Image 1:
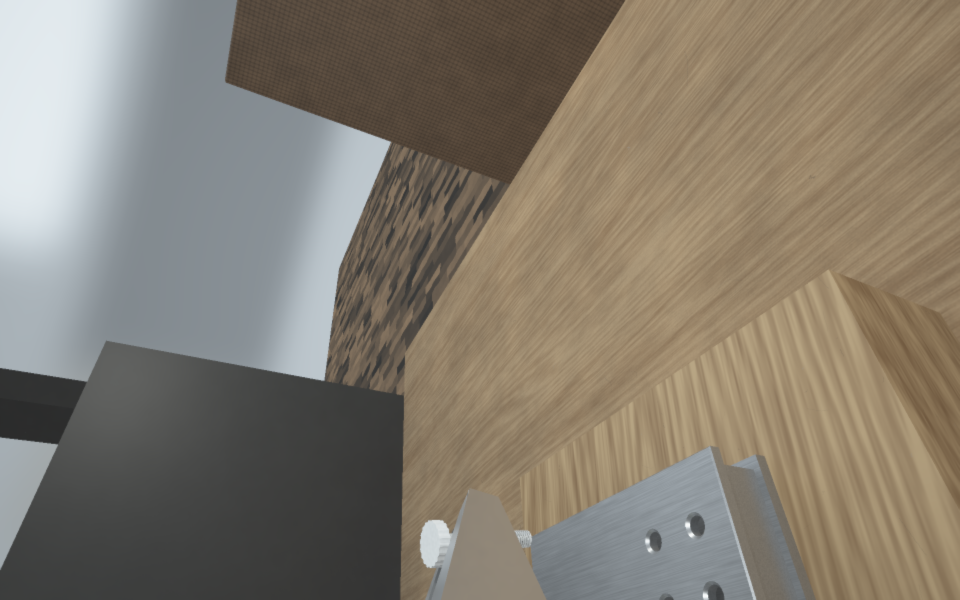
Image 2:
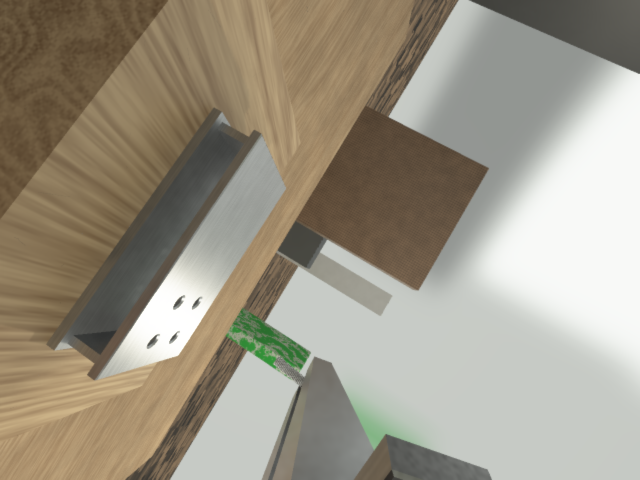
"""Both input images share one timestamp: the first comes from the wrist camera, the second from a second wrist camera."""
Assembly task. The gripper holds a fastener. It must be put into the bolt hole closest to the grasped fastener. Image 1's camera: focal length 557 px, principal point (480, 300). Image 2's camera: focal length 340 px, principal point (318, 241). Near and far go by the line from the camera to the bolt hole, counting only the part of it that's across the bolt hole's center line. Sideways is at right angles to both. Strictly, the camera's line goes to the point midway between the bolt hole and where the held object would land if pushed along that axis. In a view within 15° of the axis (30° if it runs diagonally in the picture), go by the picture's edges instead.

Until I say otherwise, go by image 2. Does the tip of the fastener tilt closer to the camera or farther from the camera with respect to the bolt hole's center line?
farther
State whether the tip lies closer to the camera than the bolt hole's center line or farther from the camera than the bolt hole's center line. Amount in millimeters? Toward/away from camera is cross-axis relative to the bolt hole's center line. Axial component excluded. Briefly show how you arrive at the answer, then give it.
Image 2: tip at (276, 360), bolt hole at (197, 303)
Image 1: tip at (527, 538), bolt hole at (653, 541)
Let g be the gap along the axis, d the offset away from image 2's camera, and s the offset downward in image 2
s ≈ 1.3 mm
In image 2 it looks 37.2 mm out along the axis: 0.94 g + 0.34 d = 37.2
In image 1 it looks 2.2 mm across the axis (down is positive): -1.0 d - 0.08 s = 2.2
Solving: g = 40.4 mm, d = -2.3 mm
=> closer, 2.3 mm
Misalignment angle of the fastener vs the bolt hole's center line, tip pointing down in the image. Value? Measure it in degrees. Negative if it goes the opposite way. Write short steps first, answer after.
Tip at (276, 360)
10 mm back along its center line: (296, 376)
If it were straight, that would be at (298, 374)
The difference has a component of 2.8 px down in the image
At about 2.8 px/mm, that's 2.8 / 2.8 = 1.0 mm
Its back end leans asin(1.0 / 10) = 6° that way, so its tip points up in the image
=> -6
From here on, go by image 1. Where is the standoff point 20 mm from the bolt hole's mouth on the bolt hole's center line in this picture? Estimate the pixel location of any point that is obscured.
(593, 535)
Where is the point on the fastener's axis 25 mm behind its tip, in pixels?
(435, 543)
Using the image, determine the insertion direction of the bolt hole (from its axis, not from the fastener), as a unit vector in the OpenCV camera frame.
[0.90, 0.24, 0.37]
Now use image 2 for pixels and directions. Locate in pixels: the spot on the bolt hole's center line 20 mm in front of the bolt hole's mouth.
(236, 329)
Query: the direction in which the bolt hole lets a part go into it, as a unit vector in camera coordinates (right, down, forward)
[-0.85, -0.50, 0.15]
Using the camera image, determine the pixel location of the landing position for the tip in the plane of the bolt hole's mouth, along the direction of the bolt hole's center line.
(193, 304)
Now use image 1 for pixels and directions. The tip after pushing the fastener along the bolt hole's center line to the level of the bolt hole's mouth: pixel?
(657, 550)
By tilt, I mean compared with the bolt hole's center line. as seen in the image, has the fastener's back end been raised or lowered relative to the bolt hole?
it's been lowered.
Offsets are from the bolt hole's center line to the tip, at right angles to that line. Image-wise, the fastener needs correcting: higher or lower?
Higher
